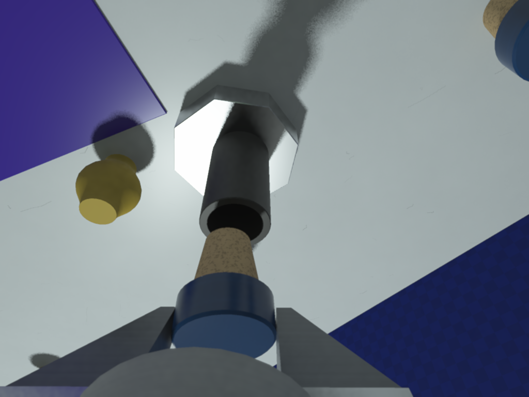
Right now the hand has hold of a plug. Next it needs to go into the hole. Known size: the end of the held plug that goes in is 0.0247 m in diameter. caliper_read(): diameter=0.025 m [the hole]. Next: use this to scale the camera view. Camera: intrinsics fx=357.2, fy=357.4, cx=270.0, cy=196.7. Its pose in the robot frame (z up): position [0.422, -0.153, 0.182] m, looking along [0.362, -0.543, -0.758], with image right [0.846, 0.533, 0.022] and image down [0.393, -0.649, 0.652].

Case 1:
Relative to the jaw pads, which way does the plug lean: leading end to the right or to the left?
Left
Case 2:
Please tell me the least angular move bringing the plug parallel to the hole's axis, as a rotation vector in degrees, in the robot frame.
[1, -2, 0]
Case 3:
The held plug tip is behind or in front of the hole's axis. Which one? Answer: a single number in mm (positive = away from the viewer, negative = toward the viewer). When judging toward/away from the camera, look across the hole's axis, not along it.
0.7
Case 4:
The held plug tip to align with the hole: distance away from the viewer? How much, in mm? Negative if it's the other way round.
-0.7
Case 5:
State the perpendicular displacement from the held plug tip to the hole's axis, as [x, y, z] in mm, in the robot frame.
[1.9, 1.7, 0.0]
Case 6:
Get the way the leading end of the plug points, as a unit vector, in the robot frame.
[-0.04, -0.02, -1.00]
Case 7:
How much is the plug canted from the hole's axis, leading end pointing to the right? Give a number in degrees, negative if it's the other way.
-2
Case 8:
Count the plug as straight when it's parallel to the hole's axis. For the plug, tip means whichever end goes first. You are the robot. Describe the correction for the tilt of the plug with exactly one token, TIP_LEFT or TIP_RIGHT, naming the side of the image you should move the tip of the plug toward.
TIP_RIGHT
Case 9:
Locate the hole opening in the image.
[235, 224]
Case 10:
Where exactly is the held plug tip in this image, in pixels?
[227, 243]
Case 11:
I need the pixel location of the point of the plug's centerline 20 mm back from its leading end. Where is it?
[226, 283]
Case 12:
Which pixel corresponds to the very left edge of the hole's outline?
[206, 222]
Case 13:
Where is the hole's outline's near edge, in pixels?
[237, 203]
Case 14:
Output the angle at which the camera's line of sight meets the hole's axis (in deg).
45
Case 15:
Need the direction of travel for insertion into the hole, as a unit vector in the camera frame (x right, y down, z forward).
[-0.02, -0.65, 0.76]
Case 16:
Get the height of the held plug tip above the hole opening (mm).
10.6
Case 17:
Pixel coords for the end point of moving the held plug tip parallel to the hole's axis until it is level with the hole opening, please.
[229, 225]
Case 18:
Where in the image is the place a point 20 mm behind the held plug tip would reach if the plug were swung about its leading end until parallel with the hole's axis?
[224, 283]
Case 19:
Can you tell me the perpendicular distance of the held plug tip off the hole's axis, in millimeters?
2.6
